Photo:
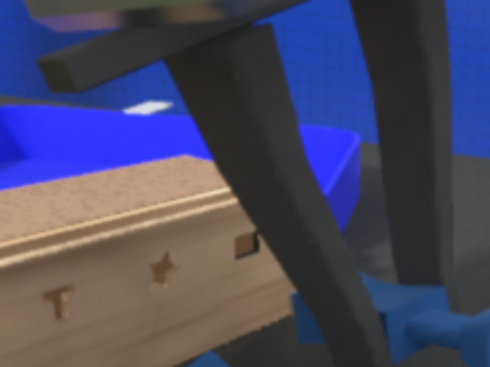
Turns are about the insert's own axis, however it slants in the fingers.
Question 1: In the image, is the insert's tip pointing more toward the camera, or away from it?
away
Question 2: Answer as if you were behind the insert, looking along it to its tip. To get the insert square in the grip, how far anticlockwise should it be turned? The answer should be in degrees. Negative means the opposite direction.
13
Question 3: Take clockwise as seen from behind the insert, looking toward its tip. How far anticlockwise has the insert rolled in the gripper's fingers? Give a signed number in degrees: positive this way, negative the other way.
-13
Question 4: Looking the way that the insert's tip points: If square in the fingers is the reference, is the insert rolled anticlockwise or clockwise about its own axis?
clockwise
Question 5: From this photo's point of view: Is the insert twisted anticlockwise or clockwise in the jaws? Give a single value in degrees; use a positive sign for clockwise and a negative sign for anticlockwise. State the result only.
13
